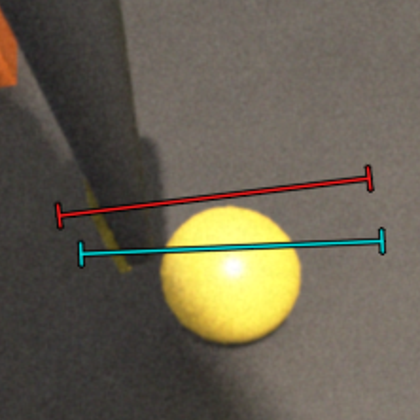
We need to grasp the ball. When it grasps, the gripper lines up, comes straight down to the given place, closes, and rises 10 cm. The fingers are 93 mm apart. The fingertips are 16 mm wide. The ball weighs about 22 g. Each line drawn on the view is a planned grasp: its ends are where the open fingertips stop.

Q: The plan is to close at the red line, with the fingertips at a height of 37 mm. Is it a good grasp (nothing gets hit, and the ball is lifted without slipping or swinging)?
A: No.
